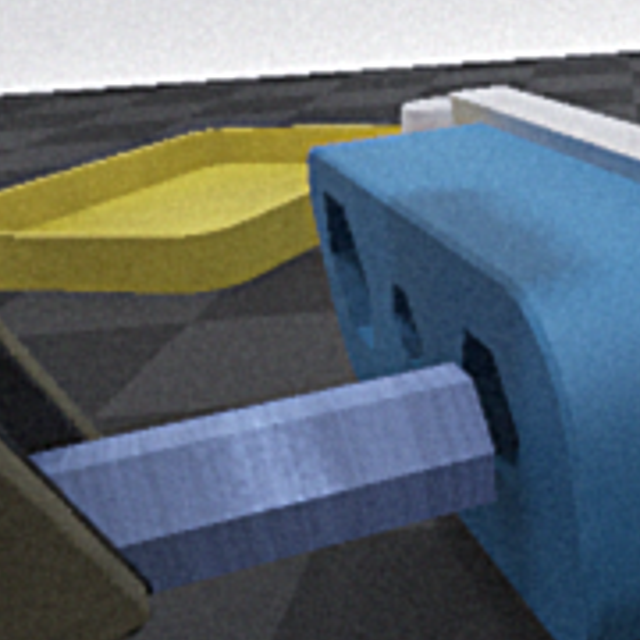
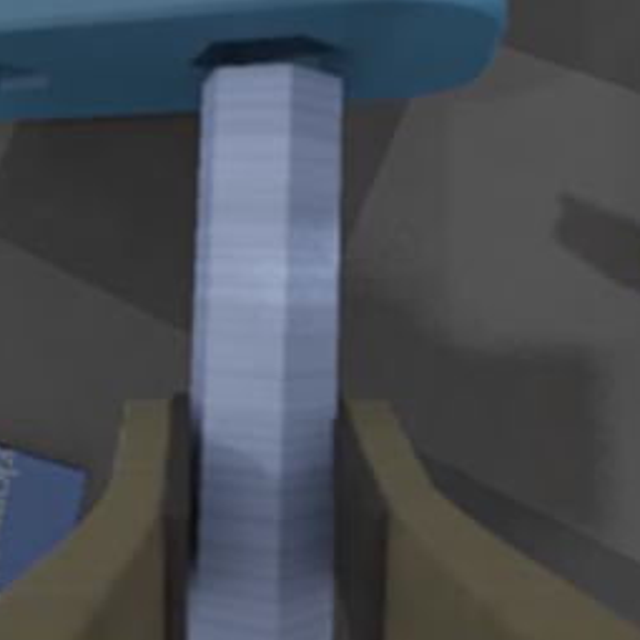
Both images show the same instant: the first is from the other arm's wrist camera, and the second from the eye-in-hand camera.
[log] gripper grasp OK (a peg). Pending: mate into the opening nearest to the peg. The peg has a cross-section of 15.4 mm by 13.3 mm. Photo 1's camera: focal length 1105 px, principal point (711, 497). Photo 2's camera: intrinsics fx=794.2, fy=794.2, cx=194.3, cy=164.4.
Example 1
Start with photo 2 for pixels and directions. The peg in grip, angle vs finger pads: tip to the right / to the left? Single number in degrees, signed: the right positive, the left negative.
2

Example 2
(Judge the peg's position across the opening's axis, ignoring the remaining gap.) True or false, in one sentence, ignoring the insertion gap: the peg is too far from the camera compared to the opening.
True, it is too far from the camera.

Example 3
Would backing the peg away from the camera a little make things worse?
Yes

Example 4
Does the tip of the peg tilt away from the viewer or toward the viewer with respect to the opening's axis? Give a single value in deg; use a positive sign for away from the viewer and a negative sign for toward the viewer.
0

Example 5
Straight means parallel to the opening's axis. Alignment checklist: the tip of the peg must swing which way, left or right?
left

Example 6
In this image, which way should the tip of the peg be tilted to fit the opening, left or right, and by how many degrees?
Left, 2 degrees

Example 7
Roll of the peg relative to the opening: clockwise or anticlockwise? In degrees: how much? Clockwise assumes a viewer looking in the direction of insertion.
5° anticlockwise
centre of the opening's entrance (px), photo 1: (488, 408)
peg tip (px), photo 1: (473, 431)
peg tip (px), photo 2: (270, 82)
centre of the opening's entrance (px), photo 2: (269, 59)
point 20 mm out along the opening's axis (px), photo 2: (272, 249)
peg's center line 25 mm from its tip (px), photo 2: (263, 316)
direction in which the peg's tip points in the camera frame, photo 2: [0.04, -0.99, 0.13]
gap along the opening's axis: 0.19 cm
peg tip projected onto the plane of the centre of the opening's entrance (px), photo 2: (270, 65)
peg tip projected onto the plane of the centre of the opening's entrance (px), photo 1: (491, 426)

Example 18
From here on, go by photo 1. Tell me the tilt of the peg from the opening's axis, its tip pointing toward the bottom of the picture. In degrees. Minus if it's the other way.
1

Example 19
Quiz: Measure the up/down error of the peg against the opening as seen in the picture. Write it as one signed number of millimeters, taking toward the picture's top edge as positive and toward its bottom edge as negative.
-1.9 mm
